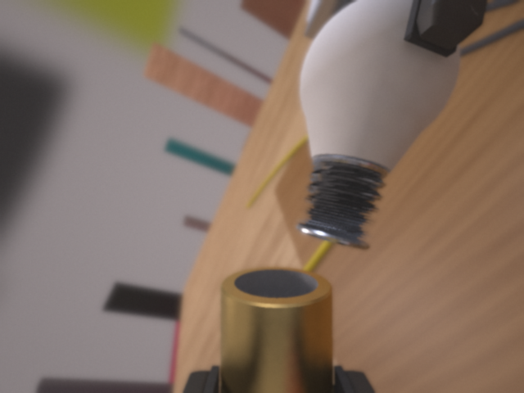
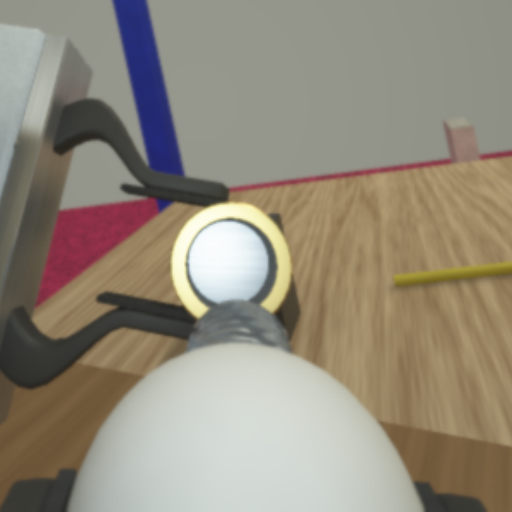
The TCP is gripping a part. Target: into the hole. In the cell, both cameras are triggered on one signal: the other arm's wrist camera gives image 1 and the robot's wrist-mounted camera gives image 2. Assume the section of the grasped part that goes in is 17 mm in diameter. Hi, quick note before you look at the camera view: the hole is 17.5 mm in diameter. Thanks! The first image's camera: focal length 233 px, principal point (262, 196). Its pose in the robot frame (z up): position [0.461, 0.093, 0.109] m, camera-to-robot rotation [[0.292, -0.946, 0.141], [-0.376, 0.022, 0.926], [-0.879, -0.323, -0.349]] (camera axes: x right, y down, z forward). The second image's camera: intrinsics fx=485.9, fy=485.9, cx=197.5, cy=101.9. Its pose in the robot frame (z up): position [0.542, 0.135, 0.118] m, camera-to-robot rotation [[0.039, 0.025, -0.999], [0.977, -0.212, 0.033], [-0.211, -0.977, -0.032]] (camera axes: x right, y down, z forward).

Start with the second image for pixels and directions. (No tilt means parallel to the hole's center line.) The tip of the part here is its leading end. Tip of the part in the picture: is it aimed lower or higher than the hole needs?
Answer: higher
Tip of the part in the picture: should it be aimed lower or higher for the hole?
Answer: lower
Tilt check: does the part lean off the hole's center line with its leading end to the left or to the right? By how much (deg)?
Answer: 2° right
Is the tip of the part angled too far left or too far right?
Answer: Too far right
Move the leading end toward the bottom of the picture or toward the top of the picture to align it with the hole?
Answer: up
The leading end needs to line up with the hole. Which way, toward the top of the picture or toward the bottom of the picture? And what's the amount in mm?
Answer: 12.8 mm up
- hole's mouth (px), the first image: (275, 281)
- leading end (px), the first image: (330, 238)
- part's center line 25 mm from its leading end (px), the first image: (357, 131)
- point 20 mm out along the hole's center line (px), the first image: (275, 186)
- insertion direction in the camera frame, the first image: [0.00, 1.00, -0.02]
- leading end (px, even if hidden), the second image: (238, 348)
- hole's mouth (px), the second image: (231, 264)
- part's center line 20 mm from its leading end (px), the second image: (240, 425)
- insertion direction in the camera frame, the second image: [0.03, 0.29, 0.96]
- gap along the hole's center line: 8.4 mm
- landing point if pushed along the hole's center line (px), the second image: (236, 339)
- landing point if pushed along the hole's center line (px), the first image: (330, 276)
